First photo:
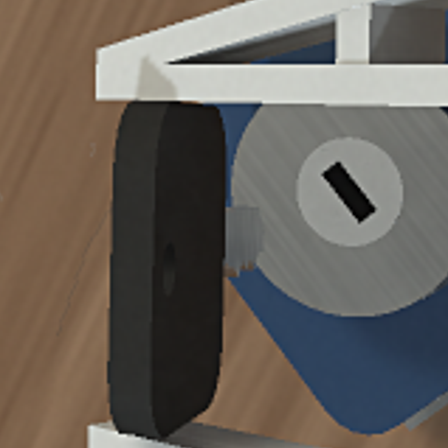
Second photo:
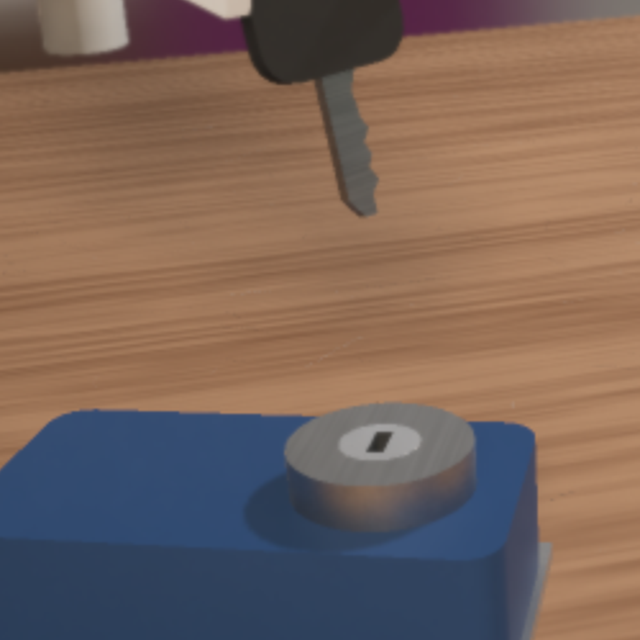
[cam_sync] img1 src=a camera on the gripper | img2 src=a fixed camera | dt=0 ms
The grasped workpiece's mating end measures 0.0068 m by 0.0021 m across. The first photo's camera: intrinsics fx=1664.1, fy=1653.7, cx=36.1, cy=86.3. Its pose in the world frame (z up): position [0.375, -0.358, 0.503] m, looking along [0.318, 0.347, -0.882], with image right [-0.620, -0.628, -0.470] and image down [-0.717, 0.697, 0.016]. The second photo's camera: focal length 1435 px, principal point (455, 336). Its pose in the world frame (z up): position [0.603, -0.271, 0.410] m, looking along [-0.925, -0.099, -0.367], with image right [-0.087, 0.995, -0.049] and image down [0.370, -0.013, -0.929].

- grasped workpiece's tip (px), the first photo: (253, 240)
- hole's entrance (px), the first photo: (349, 191)
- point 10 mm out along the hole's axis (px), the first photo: (321, 198)
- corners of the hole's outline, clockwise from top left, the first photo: (321, 174), (338, 160), (377, 209), (359, 223)
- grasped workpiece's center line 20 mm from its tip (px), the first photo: (209, 251)
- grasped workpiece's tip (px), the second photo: (368, 215)
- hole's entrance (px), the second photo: (379, 442)
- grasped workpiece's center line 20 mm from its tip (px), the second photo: (338, 80)
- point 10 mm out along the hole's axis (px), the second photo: (375, 382)
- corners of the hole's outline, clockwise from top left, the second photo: (376, 431), (393, 432), (382, 452), (365, 452)
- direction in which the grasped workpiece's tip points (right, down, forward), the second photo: [0.20, 0.94, 0.27]
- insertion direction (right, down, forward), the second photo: [0.05, 0.93, 0.37]
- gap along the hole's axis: 35.6 mm
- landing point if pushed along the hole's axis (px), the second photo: (384, 434)
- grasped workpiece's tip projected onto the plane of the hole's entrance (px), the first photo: (362, 210)

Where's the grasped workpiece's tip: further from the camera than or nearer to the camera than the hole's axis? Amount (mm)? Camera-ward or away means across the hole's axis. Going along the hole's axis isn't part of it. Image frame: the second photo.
2.5 mm further

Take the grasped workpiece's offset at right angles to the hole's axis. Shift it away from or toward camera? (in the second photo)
Toward

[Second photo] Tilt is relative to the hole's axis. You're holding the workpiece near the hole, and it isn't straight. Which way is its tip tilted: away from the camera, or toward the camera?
toward

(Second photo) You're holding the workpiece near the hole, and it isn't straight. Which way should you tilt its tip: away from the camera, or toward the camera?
away

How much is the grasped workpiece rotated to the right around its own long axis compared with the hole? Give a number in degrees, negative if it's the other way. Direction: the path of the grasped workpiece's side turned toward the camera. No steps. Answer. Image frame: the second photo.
-39.8

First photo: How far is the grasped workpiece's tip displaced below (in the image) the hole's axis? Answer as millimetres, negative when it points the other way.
2.5

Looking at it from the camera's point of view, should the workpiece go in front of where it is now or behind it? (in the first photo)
behind

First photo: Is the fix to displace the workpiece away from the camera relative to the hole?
Yes
